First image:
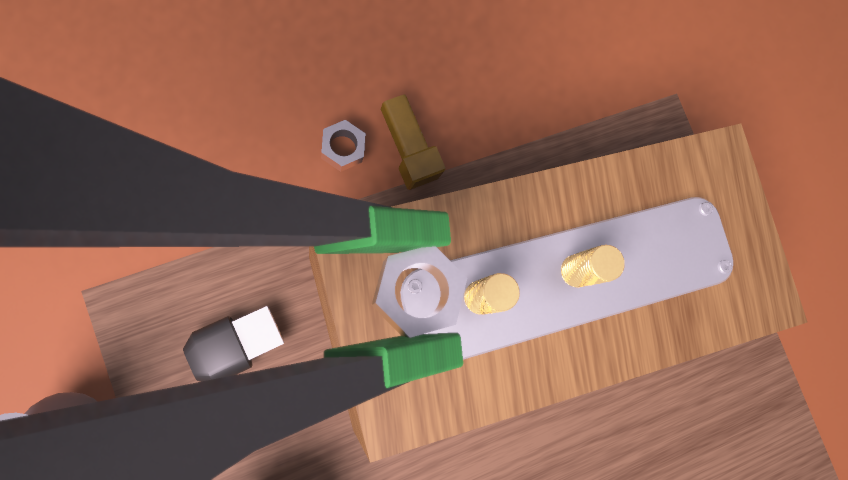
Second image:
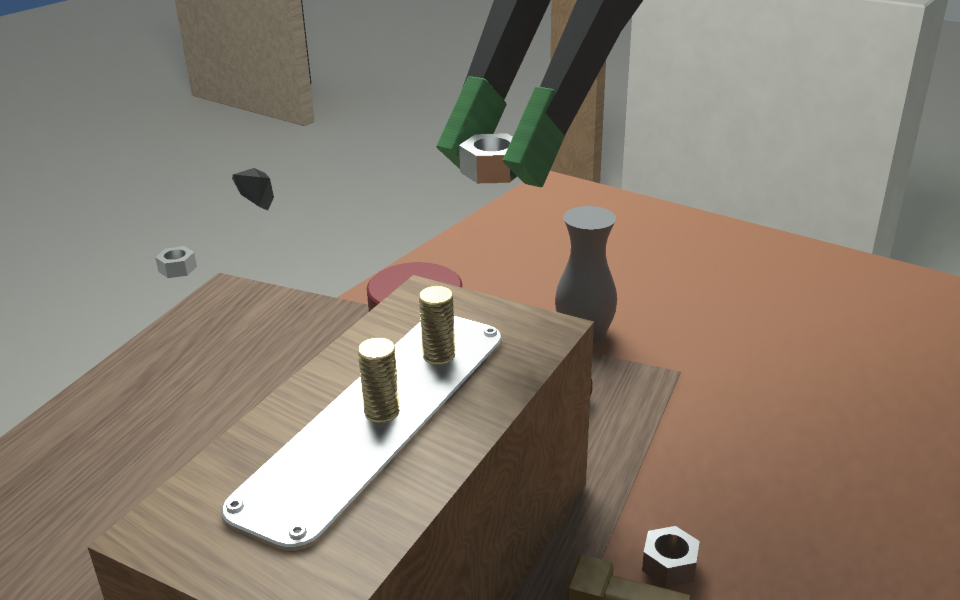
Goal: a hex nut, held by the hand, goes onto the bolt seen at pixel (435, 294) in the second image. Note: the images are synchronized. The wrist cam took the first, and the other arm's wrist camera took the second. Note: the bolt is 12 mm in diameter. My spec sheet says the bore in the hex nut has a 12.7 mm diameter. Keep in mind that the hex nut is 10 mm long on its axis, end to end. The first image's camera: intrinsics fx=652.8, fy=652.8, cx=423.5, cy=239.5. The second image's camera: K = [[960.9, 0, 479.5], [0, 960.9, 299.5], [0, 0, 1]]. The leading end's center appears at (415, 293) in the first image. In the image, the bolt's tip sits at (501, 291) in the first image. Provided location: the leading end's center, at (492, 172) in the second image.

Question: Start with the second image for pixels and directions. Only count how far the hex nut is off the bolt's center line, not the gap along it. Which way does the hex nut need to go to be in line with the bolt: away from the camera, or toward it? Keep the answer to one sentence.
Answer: It needs to go toward the camera.
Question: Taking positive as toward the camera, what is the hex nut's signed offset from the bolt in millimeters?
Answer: -24.9 mm
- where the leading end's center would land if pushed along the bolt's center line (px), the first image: (396, 301)
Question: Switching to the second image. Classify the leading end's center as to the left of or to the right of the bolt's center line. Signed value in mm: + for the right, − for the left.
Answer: 20.6
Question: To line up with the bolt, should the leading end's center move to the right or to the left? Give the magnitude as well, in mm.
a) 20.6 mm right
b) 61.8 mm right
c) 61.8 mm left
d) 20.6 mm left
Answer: d
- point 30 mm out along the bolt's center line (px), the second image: (431, 214)
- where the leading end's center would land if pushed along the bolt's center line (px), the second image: (493, 257)
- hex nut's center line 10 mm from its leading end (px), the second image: (492, 144)
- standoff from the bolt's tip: 33.3 mm
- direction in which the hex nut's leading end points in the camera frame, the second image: [0.02, 0.86, 0.51]
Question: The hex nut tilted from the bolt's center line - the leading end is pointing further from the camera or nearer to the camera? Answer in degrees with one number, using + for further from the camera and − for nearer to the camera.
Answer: 0
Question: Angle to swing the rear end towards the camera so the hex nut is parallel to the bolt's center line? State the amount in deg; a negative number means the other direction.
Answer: 0
